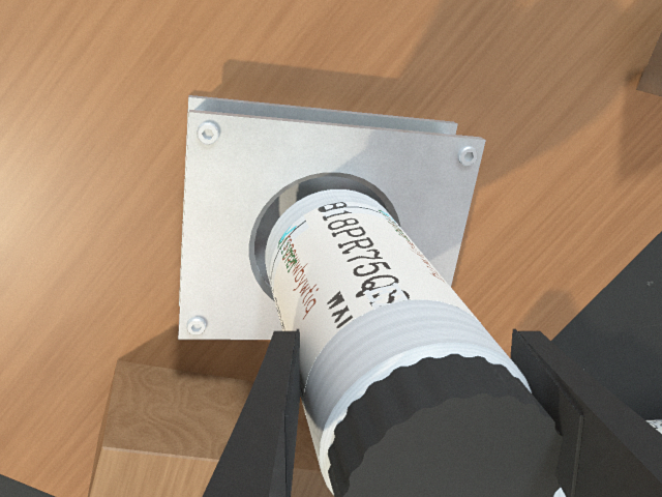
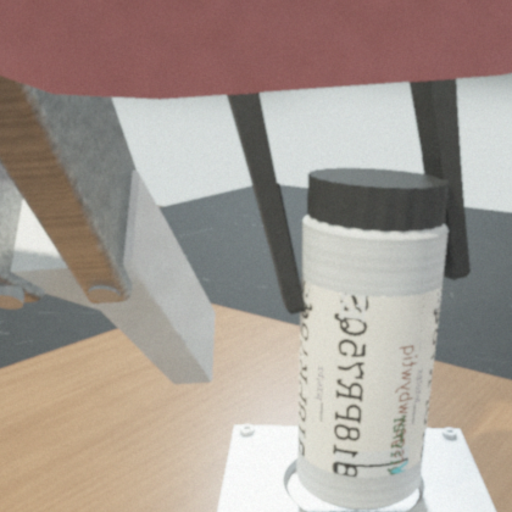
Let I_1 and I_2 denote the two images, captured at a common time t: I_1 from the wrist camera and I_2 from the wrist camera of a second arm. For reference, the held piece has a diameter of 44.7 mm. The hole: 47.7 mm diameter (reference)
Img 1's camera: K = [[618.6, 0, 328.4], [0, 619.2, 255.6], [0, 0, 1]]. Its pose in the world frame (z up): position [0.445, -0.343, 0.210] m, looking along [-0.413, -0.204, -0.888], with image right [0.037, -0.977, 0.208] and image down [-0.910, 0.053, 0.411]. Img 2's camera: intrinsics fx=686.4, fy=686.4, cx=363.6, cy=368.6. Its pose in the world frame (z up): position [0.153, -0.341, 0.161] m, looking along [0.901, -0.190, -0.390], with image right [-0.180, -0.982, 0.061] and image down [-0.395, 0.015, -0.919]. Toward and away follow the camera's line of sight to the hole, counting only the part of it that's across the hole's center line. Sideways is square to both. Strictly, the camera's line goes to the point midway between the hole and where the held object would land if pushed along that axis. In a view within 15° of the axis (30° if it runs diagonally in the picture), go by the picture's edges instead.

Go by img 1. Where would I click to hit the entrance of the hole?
(327, 247)
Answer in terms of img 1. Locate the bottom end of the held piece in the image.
(331, 251)
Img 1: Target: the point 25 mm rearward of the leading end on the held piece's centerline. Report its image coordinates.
(349, 286)
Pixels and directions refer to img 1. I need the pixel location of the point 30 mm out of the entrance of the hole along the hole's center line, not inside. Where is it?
(348, 289)
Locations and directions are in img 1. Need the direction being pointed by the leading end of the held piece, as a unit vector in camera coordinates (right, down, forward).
[-0.21, -0.41, 0.89]
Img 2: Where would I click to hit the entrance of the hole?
(354, 479)
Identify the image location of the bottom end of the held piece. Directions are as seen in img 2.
(358, 477)
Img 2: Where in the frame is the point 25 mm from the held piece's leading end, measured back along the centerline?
(362, 415)
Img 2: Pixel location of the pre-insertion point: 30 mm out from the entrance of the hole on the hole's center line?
(358, 405)
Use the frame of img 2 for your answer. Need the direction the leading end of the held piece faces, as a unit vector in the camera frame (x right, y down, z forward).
[-0.06, 0.92, 0.39]
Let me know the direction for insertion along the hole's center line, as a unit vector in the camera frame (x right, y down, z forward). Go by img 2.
[-0.06, 0.92, 0.39]
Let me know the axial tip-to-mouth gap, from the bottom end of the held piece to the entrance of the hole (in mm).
1
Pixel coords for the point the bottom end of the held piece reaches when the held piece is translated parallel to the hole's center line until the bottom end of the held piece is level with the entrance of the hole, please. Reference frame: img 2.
(358, 481)
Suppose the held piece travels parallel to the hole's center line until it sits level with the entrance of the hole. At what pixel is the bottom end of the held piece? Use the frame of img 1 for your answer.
(331, 250)
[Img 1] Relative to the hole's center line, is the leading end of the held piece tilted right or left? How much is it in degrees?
0°
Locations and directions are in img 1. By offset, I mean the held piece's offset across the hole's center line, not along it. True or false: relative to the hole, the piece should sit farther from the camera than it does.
False
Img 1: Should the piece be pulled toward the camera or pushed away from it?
pulled
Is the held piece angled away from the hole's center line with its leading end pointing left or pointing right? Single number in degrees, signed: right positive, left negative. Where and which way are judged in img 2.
0
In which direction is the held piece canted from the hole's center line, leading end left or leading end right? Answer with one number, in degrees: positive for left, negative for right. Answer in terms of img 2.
0
